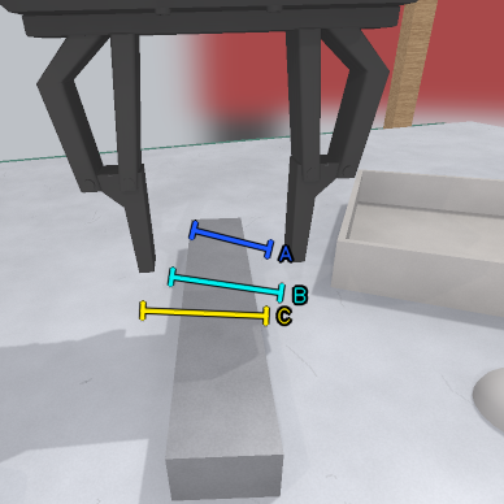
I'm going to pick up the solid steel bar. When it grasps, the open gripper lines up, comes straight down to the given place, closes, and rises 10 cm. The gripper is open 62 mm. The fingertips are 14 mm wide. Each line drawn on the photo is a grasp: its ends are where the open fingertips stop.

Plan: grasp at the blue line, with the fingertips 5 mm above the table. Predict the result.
It slips out as the fingers close.
